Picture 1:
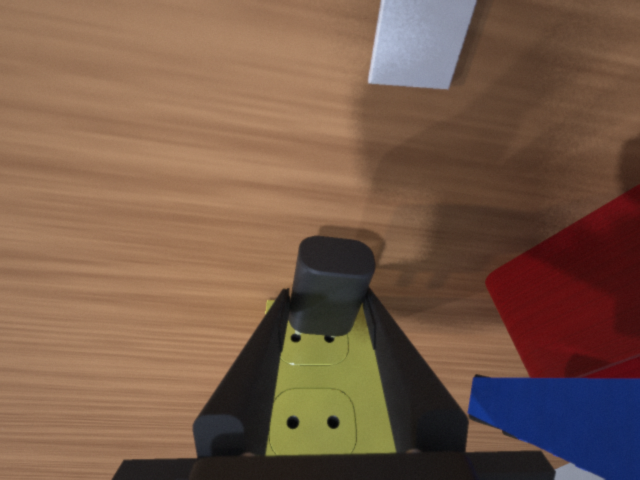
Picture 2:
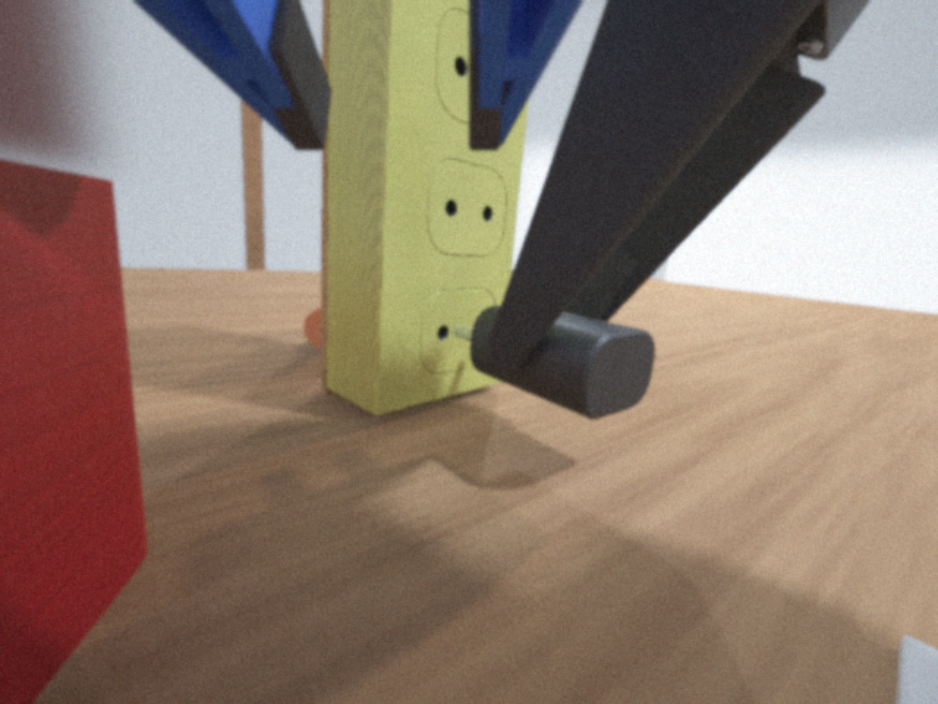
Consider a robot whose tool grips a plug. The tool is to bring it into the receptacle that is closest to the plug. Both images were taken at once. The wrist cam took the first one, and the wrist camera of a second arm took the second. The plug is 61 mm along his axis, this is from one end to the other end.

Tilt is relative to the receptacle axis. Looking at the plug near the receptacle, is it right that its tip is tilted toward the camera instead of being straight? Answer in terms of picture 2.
No

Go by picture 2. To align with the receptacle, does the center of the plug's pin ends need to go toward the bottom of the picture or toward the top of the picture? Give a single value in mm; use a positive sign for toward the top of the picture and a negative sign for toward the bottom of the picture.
-2

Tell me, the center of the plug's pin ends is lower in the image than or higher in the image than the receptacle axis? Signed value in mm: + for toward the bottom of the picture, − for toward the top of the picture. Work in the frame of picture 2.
-2

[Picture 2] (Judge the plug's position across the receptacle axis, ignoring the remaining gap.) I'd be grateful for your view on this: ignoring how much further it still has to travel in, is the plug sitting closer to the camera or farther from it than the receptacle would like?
closer

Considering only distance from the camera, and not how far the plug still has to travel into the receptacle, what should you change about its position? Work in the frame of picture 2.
Move it farther from the camera

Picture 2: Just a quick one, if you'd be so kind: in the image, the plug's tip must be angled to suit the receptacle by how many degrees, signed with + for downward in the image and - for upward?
+2°

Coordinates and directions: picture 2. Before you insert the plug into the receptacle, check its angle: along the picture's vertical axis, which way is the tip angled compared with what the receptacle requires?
Up

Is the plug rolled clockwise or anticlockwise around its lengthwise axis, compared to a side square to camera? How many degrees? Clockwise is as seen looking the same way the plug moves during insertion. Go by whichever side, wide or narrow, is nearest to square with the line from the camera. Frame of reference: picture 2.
16° anticlockwise

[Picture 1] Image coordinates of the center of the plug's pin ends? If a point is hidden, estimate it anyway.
[316, 333]

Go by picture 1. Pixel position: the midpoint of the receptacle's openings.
[312, 337]

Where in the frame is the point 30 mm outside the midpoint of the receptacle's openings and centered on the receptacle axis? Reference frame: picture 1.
[314, 305]

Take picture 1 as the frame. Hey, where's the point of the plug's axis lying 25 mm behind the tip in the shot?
[323, 305]

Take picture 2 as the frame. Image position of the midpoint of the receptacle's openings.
[461, 330]

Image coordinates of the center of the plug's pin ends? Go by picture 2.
[476, 328]

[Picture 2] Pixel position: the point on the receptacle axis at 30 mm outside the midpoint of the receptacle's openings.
[522, 347]

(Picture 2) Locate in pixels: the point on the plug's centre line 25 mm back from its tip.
[525, 343]

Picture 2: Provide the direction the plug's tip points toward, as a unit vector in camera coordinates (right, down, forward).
[-0.63, -0.22, 0.74]

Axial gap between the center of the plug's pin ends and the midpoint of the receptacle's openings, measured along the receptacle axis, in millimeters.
9 mm

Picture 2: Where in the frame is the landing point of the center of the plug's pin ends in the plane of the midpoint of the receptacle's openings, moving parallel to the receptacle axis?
[458, 324]

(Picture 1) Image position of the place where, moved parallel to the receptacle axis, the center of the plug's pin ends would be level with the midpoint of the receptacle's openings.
[315, 342]

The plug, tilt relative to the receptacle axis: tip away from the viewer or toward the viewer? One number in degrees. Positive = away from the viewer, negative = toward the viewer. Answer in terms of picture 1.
0

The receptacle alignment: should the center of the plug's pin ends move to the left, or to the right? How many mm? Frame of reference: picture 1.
2 mm left

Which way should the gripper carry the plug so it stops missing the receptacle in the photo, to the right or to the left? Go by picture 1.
It should carry it to the left.
